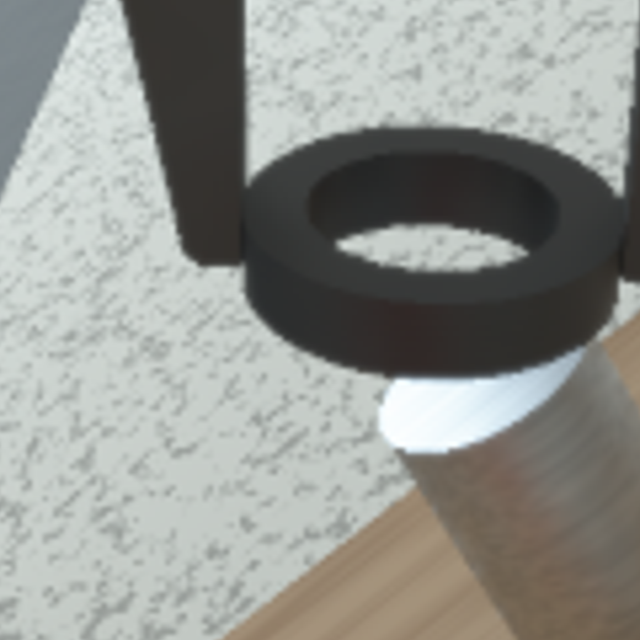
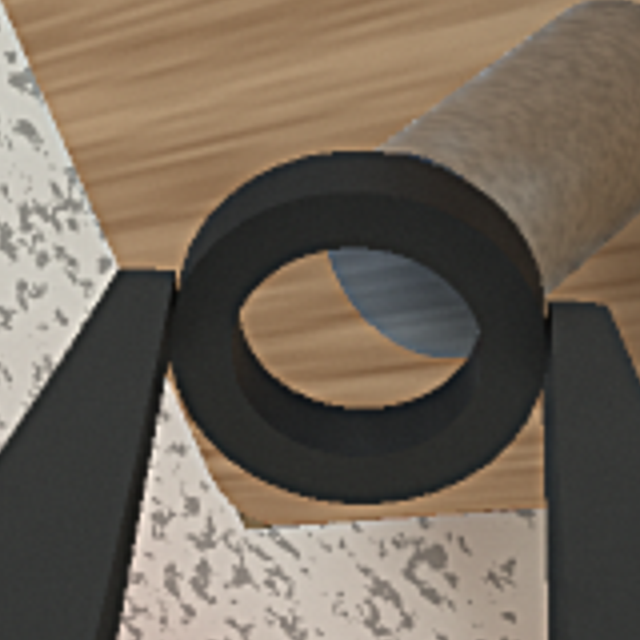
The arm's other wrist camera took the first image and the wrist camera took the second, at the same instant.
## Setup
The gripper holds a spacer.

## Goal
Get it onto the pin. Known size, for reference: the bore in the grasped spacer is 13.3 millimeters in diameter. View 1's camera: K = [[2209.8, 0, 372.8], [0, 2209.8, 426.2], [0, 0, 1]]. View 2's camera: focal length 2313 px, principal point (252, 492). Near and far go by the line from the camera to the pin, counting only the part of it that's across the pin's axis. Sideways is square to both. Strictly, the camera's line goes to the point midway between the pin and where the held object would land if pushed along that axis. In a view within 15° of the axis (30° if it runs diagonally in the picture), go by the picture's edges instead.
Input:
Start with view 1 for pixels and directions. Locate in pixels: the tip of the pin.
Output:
(483, 372)
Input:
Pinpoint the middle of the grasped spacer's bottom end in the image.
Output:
(430, 285)
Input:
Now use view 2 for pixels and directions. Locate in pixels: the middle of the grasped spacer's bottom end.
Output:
(360, 308)
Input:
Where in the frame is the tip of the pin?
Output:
(419, 257)
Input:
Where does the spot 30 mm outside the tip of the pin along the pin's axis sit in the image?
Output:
(91, 523)
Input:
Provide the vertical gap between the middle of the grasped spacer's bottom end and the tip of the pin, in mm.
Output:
6 mm
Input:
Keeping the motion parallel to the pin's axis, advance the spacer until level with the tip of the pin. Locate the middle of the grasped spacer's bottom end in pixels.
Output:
(420, 260)
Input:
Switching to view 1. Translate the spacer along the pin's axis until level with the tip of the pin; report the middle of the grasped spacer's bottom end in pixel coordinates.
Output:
(483, 373)
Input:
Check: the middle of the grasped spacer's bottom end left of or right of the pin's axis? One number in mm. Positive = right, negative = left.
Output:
0
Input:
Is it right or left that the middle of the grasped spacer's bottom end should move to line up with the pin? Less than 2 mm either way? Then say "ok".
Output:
ok
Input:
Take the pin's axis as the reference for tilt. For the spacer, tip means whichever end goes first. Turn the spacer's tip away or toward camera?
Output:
toward
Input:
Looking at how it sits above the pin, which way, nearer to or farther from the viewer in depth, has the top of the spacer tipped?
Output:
Toward the viewer
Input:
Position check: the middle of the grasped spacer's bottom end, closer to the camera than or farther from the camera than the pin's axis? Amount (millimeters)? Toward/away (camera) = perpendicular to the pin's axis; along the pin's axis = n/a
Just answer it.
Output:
0 mm
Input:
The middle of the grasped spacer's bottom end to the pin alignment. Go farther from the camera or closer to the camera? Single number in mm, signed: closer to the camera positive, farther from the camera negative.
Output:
0
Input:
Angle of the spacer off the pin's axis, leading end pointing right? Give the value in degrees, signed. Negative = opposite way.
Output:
-28.9
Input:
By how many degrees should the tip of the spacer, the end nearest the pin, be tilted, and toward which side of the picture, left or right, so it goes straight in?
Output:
28.9° to the right
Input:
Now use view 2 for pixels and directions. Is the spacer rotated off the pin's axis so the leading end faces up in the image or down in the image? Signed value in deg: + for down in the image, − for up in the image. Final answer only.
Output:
-23.2
